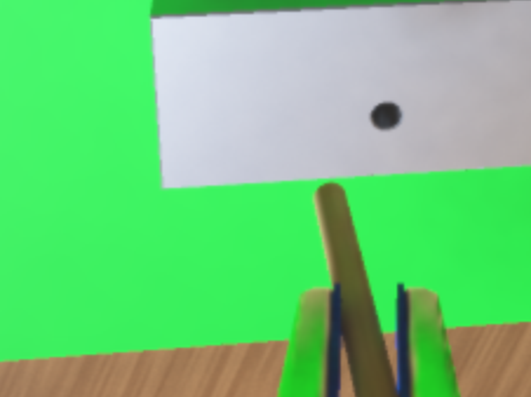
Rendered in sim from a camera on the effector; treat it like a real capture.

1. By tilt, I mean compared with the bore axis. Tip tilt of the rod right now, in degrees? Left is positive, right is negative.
+5.1°

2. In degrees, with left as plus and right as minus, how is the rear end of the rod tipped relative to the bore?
-5.1°

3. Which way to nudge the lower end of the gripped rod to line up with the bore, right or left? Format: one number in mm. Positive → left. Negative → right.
-10

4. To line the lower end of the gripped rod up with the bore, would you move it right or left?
right

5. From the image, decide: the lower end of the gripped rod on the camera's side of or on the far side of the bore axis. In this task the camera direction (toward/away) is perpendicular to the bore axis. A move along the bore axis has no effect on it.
camera's side

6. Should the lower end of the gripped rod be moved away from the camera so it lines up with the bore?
yes

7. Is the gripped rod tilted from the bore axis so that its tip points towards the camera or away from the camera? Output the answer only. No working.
away

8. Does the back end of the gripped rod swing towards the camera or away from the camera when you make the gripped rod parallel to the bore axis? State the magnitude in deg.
away, 6.0°

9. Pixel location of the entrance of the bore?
[386, 116]

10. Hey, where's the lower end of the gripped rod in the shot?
[329, 197]

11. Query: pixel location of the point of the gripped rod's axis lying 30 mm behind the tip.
[368, 358]

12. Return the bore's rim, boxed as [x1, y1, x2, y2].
[371, 103, 401, 129]

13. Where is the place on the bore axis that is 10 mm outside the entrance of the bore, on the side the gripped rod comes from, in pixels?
[394, 157]

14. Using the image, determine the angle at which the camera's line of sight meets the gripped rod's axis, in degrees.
33.0°

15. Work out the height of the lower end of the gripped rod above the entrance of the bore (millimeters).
26 mm

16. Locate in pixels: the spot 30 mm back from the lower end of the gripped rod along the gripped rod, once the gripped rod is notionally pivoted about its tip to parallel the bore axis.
[346, 387]

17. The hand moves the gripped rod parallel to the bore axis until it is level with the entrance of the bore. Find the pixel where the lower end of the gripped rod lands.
[319, 82]
